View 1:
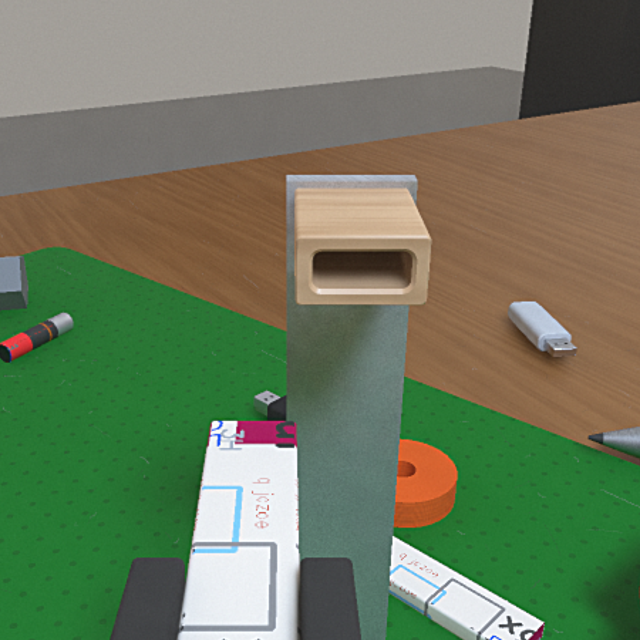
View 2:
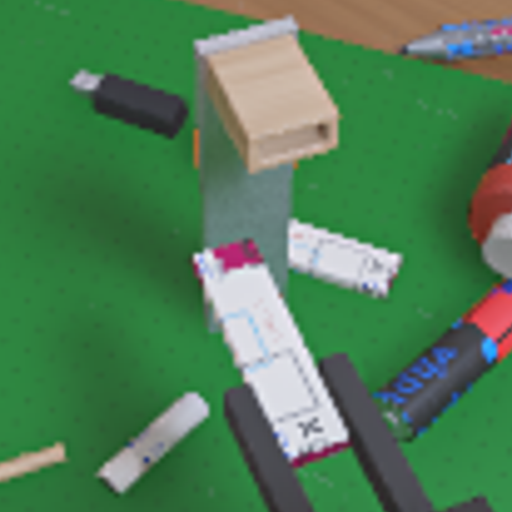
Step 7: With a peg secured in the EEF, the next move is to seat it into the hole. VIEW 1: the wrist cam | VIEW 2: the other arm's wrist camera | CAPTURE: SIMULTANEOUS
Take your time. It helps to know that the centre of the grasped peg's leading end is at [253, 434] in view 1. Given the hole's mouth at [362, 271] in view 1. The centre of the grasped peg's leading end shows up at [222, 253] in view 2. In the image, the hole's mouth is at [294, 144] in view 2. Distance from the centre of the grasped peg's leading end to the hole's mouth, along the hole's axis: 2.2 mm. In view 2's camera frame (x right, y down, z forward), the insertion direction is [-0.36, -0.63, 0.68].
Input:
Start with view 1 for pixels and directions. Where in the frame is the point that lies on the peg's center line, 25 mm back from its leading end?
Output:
[248, 507]
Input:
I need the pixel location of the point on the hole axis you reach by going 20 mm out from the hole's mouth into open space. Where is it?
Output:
[371, 313]
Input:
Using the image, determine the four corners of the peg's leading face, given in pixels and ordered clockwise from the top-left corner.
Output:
[209, 421], [296, 421], [296, 447], [211, 447]
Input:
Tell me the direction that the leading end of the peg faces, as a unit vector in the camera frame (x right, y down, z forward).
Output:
[0.00, -0.44, 0.90]
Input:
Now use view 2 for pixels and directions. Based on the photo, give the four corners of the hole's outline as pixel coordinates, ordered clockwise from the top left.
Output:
[260, 144], [328, 124], [326, 144], [260, 163]
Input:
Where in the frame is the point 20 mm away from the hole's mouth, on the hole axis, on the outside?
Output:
[323, 197]
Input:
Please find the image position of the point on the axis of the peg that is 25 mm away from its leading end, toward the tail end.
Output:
[254, 321]
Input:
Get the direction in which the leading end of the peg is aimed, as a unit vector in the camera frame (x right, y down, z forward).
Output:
[-0.36, -0.63, 0.68]
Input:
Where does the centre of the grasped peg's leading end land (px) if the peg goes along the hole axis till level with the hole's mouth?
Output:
[219, 247]
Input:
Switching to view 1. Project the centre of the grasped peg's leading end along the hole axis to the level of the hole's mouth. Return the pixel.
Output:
[253, 428]
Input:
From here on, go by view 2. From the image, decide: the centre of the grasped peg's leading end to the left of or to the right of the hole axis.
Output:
left
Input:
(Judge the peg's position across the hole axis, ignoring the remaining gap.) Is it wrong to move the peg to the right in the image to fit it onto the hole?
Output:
No
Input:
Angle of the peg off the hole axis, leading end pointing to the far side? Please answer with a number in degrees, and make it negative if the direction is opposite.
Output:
0
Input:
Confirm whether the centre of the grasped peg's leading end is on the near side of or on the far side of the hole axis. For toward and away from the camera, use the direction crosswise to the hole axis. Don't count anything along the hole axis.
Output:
far side
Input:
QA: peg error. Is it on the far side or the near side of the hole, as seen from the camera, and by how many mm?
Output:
Far side, 28.3 mm
